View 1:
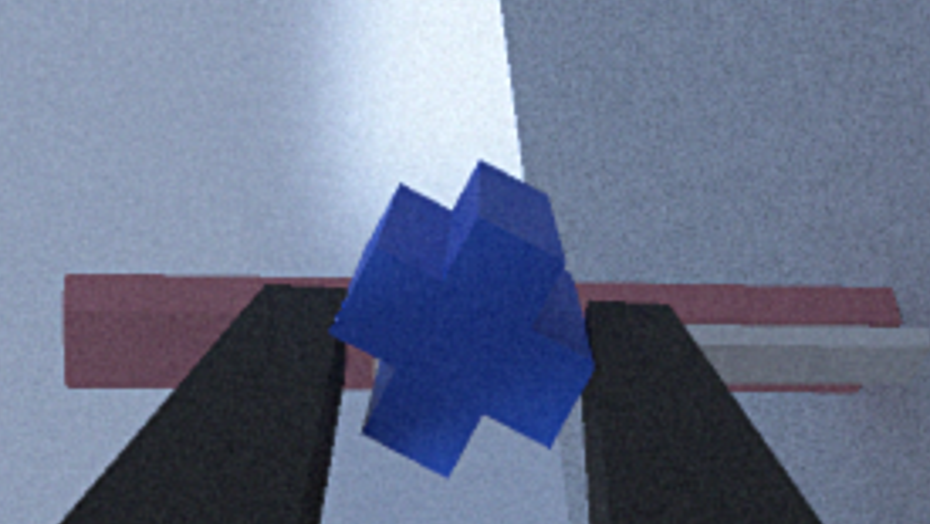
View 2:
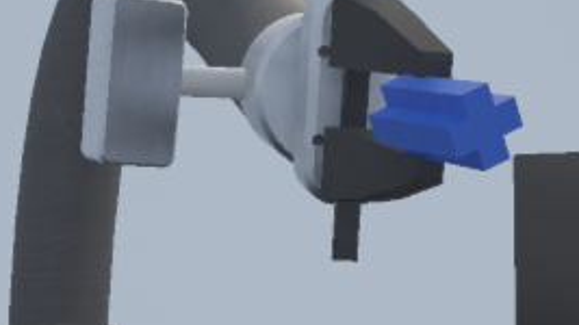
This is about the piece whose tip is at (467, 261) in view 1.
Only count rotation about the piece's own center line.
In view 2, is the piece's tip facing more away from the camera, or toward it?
Toward
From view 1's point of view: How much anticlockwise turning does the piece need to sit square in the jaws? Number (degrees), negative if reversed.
25
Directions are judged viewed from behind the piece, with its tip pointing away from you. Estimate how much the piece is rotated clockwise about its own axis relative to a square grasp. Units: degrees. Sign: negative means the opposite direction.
25
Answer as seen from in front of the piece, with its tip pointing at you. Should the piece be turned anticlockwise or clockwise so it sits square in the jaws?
Clockwise
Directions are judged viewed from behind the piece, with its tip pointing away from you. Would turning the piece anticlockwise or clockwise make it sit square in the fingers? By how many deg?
Anticlockwise, 25 degrees
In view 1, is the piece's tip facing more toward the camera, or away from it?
Away
